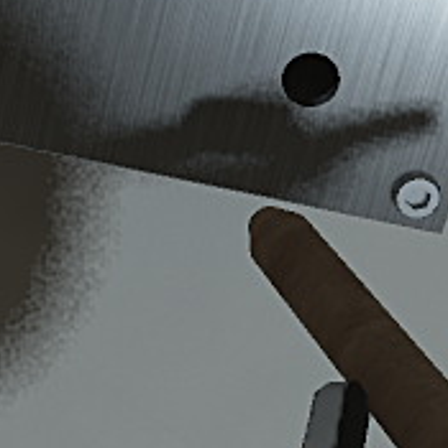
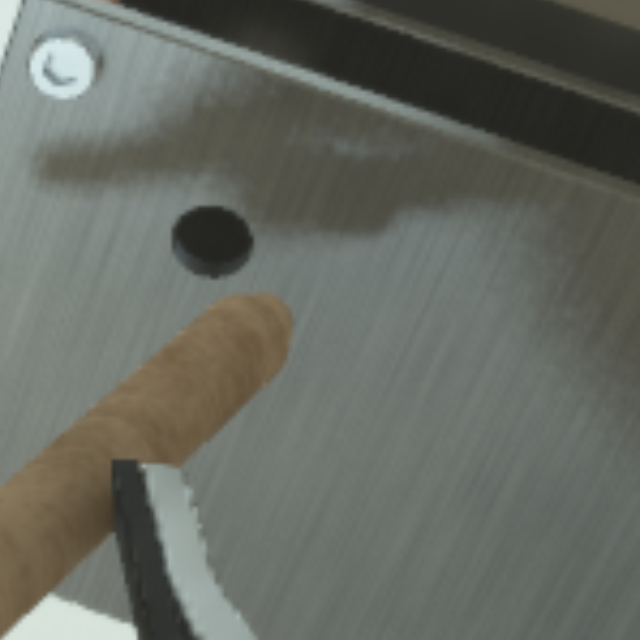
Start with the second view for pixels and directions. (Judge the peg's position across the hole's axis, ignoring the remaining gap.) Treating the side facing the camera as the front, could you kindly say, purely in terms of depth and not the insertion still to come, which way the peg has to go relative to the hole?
Toward the back
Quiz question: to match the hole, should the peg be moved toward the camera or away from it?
Away from it
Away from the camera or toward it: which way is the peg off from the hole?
toward
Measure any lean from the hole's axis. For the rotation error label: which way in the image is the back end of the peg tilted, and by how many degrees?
Left, 19°
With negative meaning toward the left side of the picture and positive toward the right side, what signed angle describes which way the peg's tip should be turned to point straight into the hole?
-19°
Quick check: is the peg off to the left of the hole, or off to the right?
It's off to the right.
